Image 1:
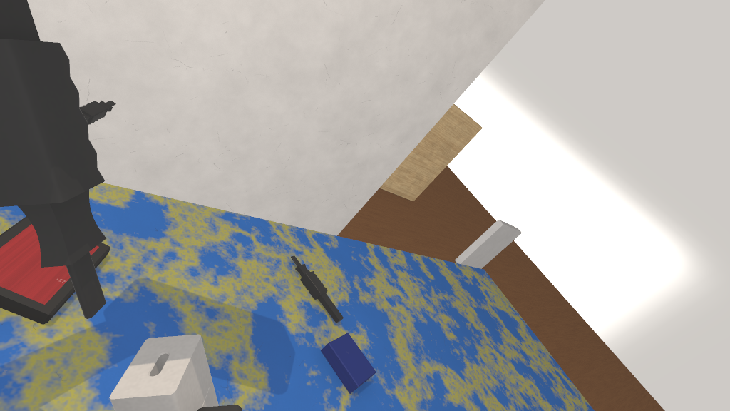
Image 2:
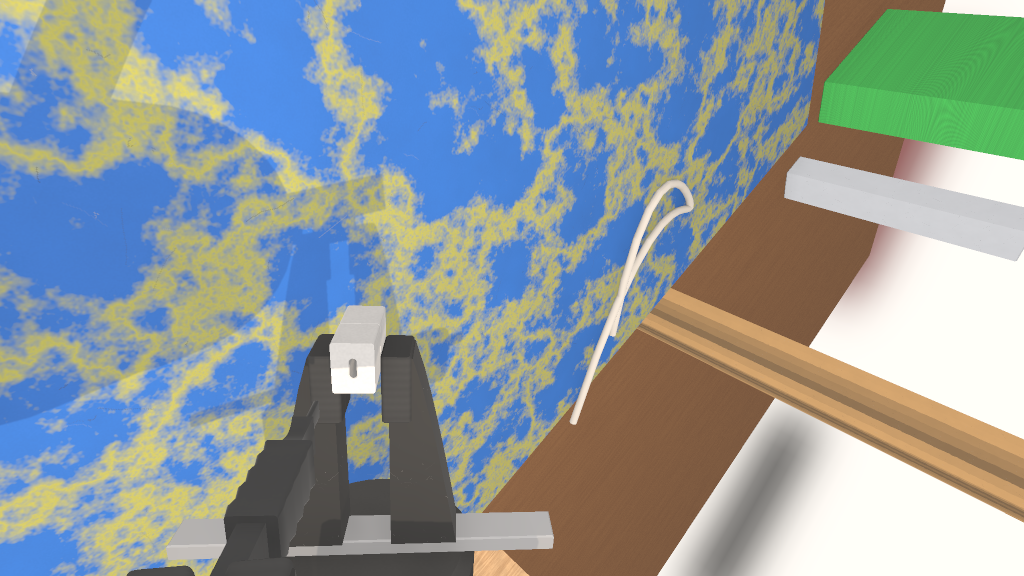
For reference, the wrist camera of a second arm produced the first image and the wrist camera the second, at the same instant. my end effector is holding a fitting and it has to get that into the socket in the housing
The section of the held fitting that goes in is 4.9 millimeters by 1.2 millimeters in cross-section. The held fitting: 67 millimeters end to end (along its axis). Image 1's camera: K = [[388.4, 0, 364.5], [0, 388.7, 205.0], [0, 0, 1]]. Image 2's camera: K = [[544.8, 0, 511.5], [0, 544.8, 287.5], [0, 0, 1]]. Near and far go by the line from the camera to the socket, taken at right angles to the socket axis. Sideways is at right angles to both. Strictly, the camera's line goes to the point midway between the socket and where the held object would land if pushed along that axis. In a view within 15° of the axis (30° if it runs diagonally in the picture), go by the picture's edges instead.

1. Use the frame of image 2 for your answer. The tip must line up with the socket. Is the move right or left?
Right

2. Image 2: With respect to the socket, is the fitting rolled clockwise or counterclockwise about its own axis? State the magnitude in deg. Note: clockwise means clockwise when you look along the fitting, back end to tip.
0°

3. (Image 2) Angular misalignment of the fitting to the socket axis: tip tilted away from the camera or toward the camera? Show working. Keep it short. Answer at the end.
If it were straight, the fitting would be seen about 36° from end-on
It's seen about 33° from end-on
Its back end leans 36 - 33 = 3° toward the camera, so its tip points away from the camera
So: Away

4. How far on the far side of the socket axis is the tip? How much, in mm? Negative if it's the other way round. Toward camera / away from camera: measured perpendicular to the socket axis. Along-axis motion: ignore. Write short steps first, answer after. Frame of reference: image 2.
Image 2: tip at [316, 408], socket at [352, 368]
Image 1: tip at [96, 310], socket at [159, 363]
Let g be the gap along the axis, d the offset away from image 2's camera, and s the offset to the right in image 2
s ≈ -4.7 mm
In image 2 it looks 11.3 mm out along the axis: 0.51 g + 0.86 d + 0.03 s = 11.3
In image 1 it looks 12.4 mm out along the axis: 0.78 g - 0.37 d - 0.5 s = 12.4
Solving: g = 15.0 mm, d = 4.4 mm
So: 4.4
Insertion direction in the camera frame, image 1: [0.04, 0.92, 0.39]
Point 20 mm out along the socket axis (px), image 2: [337, 412]
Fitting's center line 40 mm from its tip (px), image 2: [257, 533]
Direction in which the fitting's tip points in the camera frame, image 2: [-0.09, -0.31, 0.95]
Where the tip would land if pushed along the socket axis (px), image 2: [330, 376]
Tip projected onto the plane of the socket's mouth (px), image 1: [121, 376]

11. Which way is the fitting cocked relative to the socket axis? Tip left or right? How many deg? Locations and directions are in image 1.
Left, 1°
